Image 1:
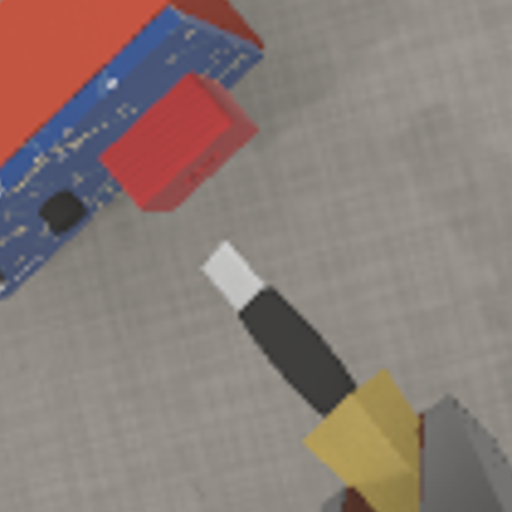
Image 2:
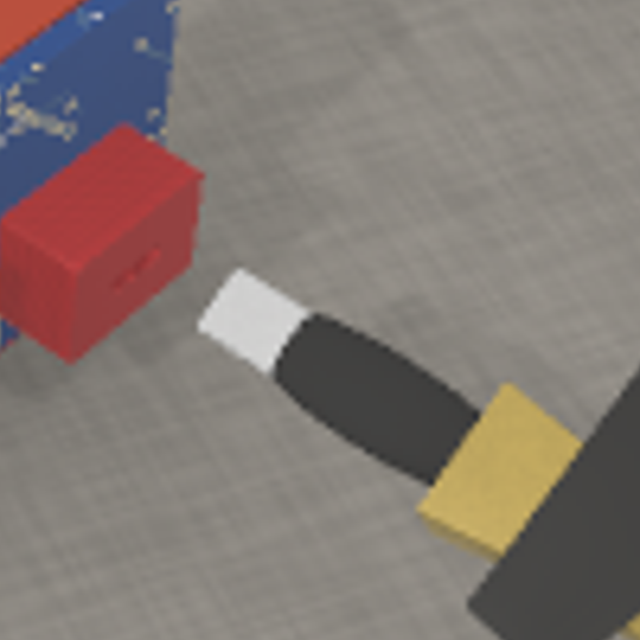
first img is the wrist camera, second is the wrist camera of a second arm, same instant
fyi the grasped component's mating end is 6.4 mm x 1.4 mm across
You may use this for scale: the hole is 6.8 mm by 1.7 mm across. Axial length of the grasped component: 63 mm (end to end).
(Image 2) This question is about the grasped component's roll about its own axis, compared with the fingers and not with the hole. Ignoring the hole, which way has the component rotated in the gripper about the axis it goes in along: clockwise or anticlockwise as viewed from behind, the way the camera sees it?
anticlockwise

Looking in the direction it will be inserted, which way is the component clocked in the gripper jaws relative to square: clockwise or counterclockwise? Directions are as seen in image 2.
Counterclockwise

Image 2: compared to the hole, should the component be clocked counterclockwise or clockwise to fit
clockwise

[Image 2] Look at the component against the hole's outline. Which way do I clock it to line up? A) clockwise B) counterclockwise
A

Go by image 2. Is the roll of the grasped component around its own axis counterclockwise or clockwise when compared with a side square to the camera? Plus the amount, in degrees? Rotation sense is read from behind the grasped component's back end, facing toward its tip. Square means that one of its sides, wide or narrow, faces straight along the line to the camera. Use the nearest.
Hard to tell from this view: probably between 26° clockwise and 14° counterclockwise. A closer look or another angle would help.

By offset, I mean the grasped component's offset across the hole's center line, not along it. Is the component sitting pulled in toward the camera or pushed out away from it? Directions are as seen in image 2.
Pulled in toward the camera, 8.9 mm.

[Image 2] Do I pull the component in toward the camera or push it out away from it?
Push it out away from the camera, 8.9 mm.

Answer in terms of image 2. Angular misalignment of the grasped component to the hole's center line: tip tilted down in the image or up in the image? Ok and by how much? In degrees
Down, 1°
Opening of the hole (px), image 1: (201,168)
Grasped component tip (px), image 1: (214,254)
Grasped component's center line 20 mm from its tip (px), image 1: (312,369)
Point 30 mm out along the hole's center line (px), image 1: (340,335)
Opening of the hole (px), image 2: (136,268)
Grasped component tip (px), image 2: (218,298)
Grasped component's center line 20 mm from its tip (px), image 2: (408,419)
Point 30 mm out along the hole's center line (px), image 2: (405,445)
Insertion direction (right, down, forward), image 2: [-0.73, -0.50, 0.46]
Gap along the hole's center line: 11.7 mm
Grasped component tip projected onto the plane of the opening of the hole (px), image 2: (113,229)
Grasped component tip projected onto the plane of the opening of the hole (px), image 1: (158,187)
